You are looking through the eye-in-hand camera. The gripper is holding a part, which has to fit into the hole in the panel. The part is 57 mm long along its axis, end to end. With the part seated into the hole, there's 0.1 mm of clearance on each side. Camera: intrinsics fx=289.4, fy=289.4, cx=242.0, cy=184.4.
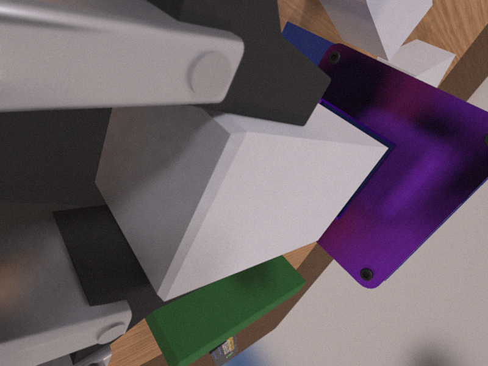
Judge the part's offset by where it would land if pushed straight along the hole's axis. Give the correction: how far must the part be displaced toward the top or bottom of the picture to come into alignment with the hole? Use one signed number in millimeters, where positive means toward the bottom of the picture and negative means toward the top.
-2 mm
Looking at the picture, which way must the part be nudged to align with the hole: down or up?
Up
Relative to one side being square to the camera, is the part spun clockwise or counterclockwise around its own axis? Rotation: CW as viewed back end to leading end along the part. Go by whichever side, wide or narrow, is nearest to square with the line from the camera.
Clockwise
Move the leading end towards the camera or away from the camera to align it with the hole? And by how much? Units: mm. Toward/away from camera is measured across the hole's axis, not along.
7 mm away
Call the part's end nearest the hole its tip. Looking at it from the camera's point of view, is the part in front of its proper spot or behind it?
front
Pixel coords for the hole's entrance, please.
(328, 158)
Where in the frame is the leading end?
(309, 164)
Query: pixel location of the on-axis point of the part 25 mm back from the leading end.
(258, 164)
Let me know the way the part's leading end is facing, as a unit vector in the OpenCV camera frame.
[0.68, -0.06, 0.73]
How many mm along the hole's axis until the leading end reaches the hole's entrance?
28 mm
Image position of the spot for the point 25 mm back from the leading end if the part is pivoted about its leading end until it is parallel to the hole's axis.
(259, 164)
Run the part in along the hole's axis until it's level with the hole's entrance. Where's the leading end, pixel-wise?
(346, 163)
